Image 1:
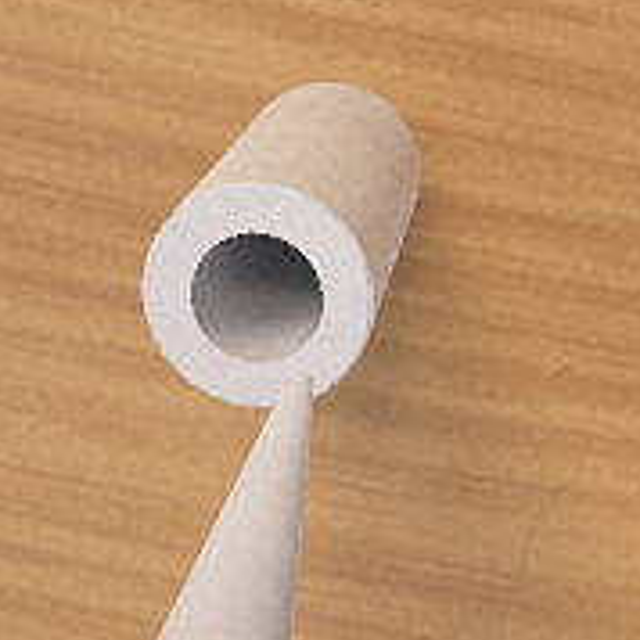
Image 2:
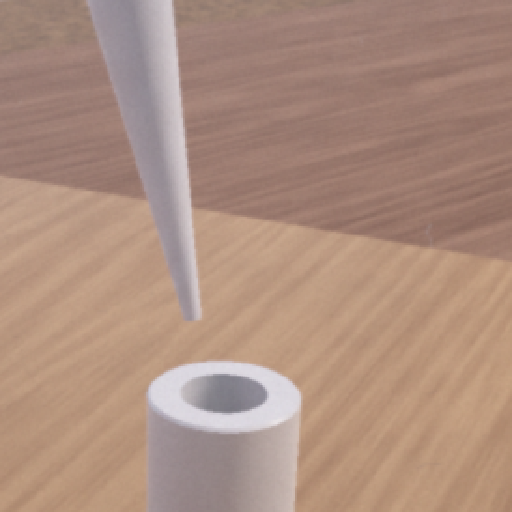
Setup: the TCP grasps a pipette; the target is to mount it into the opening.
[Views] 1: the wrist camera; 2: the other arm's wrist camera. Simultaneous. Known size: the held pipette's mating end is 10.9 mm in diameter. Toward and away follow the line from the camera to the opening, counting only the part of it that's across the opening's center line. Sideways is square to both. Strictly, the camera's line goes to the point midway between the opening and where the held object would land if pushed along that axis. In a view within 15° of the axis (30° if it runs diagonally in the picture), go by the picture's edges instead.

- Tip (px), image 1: (302, 381)
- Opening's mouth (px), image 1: (256, 298)
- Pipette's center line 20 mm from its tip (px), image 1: (260, 525)
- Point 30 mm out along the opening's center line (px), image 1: (189, 415)
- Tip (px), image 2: (192, 318)
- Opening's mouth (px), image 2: (224, 393)
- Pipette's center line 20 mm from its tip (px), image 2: (162, 164)
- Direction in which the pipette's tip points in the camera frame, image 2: [0.18, 0.92, 0.34]
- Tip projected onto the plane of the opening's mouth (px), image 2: (190, 408)
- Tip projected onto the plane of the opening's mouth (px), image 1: (322, 334)
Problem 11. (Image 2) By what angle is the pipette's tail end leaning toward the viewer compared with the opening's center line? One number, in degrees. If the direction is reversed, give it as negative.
-4
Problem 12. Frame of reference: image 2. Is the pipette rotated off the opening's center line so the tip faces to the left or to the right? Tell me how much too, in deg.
12° right
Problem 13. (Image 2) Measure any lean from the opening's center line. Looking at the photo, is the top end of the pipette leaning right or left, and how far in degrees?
Left, 12°
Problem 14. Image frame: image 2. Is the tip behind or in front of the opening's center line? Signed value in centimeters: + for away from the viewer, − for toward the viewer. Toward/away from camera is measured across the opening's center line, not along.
-0.49
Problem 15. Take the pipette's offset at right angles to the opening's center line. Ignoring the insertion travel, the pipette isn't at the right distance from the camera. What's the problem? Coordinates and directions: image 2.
It's too close to the camera.
